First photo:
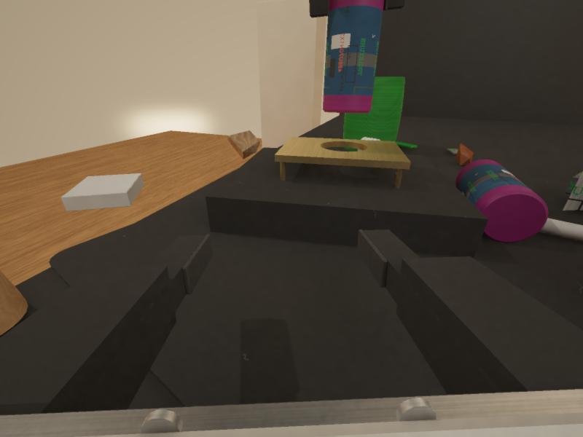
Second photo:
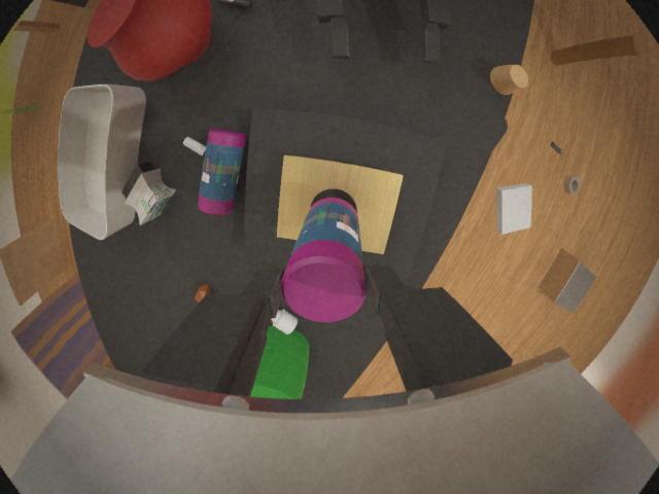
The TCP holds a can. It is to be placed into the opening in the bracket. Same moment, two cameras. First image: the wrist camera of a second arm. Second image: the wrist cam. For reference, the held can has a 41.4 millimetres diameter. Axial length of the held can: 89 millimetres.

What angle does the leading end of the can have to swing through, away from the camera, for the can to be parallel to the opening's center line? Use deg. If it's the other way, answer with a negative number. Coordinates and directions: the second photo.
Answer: 5
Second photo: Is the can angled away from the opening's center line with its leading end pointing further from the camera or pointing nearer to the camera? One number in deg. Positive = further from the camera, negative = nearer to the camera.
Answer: -5
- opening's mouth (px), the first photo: [343, 146]
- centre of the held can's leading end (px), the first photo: [346, 112]
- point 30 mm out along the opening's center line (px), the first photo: [346, 111]
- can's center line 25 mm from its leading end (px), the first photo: [349, 80]
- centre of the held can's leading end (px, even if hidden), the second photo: [332, 221]
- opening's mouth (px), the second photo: [333, 211]
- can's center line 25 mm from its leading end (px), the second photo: [330, 235]
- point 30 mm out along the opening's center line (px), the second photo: [331, 222]
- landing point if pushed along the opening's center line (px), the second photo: [333, 211]
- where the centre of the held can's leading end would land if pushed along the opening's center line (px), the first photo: [343, 146]
